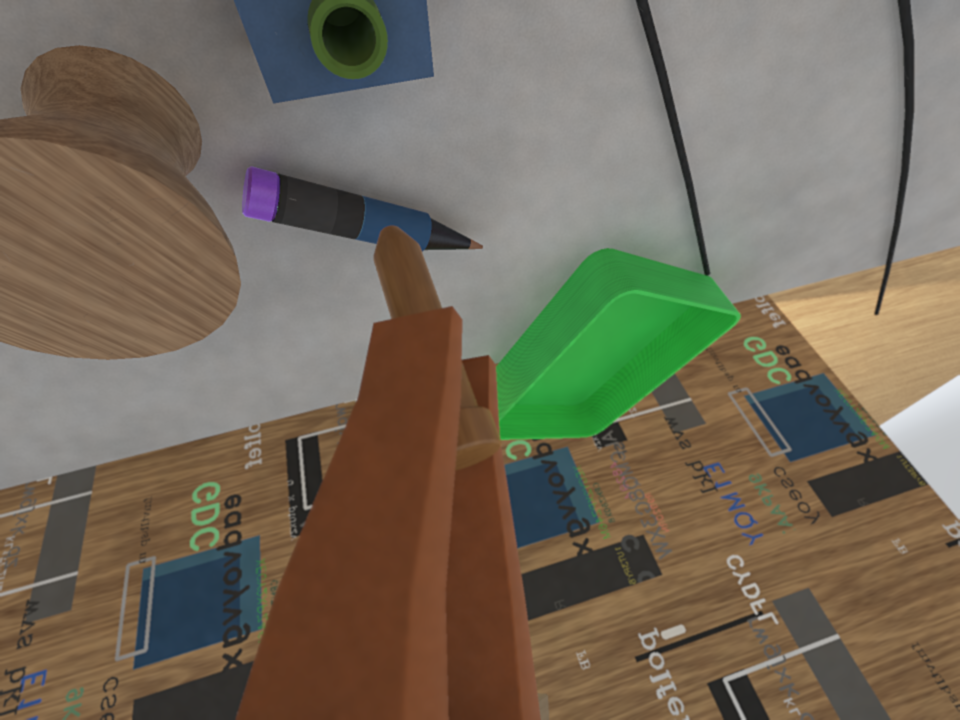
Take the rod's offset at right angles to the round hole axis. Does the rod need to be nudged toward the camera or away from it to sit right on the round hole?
Toward it
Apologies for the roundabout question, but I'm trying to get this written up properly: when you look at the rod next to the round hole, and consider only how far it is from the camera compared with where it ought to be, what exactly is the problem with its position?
It's too far from the camera
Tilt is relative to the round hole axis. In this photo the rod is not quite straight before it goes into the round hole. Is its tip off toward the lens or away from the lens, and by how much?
Toward the lens, 8°
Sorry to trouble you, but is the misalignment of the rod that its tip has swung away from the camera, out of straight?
No
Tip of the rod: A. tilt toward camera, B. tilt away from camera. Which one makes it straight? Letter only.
B
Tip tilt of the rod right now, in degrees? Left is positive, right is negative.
+2°
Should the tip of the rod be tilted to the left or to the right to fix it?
The tip should be tilted to the right.
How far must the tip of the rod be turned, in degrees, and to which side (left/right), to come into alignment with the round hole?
2 degrees, right
